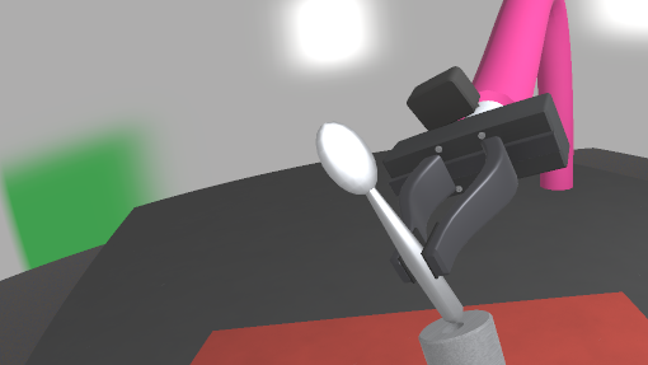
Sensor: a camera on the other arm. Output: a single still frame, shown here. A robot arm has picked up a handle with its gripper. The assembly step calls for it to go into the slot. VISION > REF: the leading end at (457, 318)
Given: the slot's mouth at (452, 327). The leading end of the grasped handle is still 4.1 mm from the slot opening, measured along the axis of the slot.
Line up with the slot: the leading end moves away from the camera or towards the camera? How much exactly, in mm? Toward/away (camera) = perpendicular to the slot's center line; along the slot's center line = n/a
0 mm
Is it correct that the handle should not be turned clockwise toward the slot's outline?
Yes
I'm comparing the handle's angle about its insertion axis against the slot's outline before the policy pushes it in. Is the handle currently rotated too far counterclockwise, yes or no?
No.
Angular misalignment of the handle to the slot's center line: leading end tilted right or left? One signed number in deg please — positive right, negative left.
15
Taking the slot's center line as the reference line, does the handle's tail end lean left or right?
Left
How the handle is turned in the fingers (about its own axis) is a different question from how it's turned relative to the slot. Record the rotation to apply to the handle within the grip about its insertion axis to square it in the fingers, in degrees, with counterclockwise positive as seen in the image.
+25°
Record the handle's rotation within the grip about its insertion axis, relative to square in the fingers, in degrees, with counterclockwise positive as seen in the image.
-25°
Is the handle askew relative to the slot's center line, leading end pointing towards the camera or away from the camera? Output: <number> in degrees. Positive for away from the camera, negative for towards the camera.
7
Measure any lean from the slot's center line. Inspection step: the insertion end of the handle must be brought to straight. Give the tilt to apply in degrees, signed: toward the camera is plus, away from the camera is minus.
7°
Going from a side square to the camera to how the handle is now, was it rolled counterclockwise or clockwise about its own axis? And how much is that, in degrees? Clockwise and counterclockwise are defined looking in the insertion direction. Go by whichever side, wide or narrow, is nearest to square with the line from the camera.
29° counterclockwise
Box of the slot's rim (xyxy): [441, 322, 463, 333]
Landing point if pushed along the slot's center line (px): (459, 325)
